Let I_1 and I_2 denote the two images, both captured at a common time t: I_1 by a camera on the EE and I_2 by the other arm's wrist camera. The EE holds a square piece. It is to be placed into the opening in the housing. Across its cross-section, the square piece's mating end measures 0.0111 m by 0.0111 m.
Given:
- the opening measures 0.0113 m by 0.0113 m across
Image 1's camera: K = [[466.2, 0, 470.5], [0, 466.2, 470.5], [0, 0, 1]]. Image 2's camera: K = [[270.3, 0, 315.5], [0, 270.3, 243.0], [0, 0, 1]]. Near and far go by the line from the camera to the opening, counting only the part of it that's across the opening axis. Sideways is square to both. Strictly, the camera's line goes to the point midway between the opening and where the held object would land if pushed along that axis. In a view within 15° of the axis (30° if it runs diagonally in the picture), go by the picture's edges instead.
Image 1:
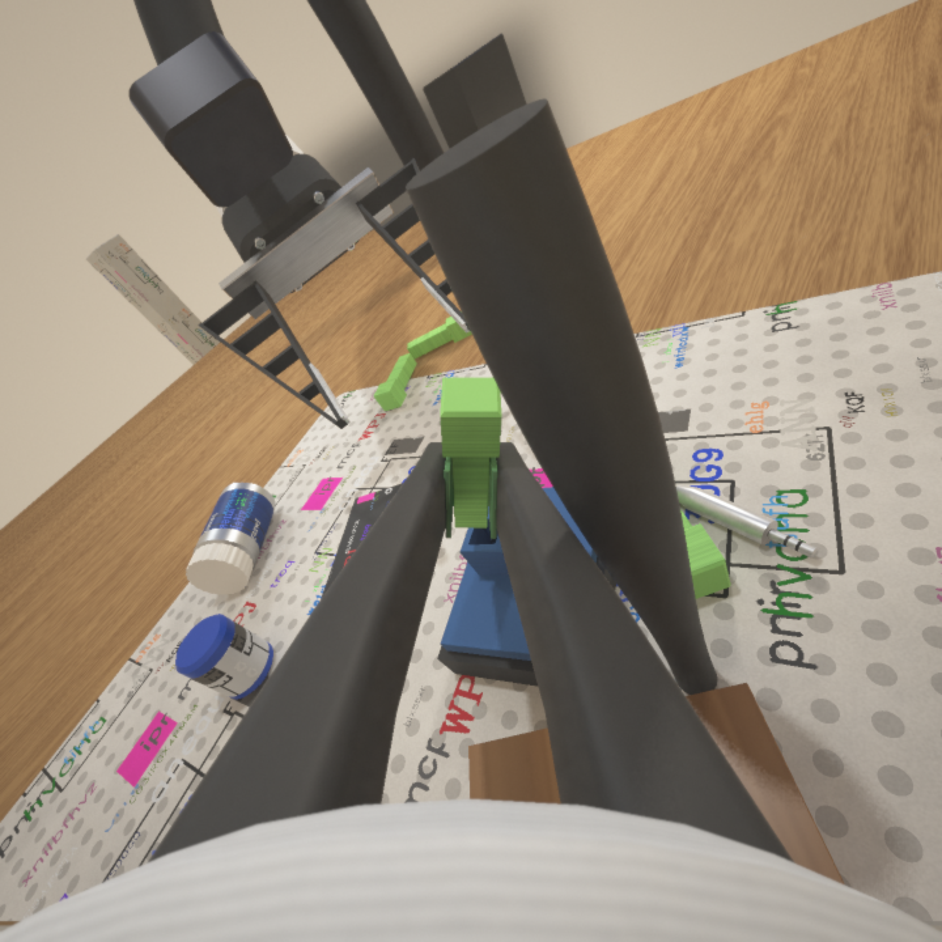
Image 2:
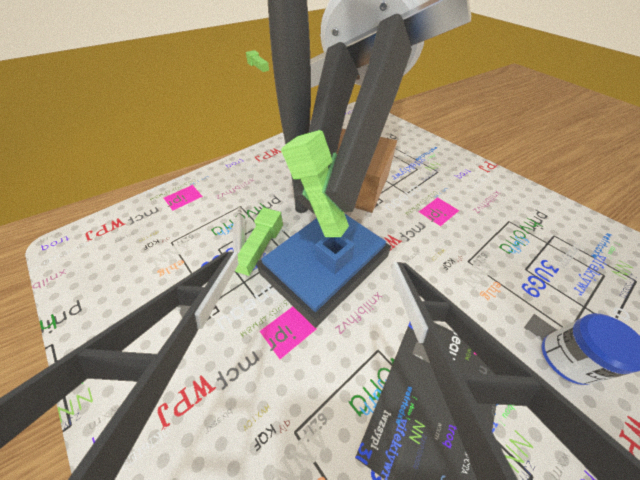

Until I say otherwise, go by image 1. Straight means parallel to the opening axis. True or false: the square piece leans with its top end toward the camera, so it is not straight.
True

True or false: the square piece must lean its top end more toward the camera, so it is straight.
False

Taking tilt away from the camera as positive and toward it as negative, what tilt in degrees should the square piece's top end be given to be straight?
+20°

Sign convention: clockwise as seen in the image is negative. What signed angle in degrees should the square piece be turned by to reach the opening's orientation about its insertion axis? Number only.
-17

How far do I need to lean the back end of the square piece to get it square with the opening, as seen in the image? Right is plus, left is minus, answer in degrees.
-20°

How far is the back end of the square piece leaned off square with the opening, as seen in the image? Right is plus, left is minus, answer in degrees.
20°

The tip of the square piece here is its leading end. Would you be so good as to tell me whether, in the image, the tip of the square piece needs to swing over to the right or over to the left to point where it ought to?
It needs to swing 20° over to the right.
